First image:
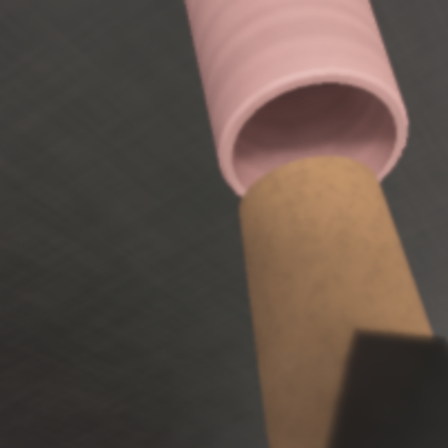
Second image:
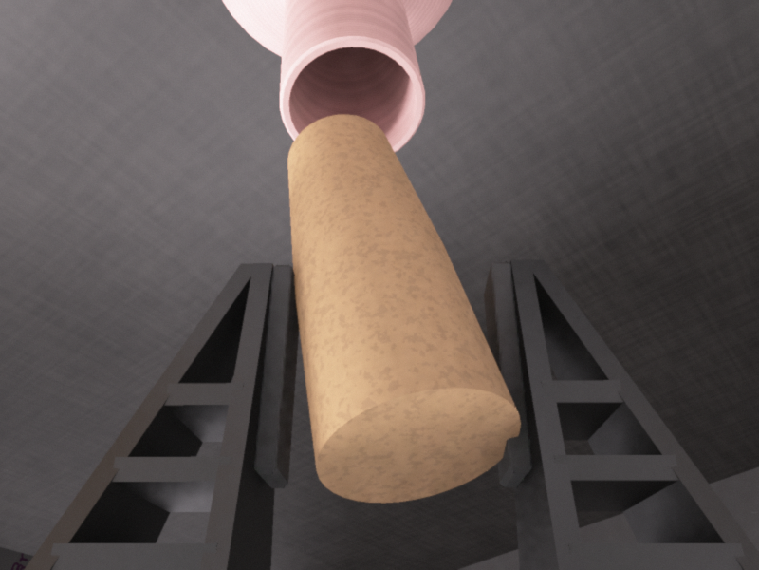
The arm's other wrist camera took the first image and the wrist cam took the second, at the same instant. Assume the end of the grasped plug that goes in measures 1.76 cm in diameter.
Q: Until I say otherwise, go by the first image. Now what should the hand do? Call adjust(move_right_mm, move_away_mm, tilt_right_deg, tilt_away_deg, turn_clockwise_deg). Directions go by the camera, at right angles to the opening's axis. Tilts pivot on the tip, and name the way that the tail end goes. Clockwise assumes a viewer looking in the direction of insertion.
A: adjust(1.9, 3.2, 1, -7, 0)
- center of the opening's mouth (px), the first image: (315, 151)
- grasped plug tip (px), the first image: (309, 201)
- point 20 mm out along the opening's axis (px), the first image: (357, 307)
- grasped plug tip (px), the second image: (340, 160)
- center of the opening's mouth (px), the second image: (353, 107)
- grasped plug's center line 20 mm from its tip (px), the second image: (367, 259)
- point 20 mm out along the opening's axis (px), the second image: (361, 196)
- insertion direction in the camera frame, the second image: [-0.08, -0.73, 0.68]
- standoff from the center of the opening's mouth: 9 mm
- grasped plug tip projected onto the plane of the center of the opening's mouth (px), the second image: (337, 125)
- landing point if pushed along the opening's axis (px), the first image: (292, 135)
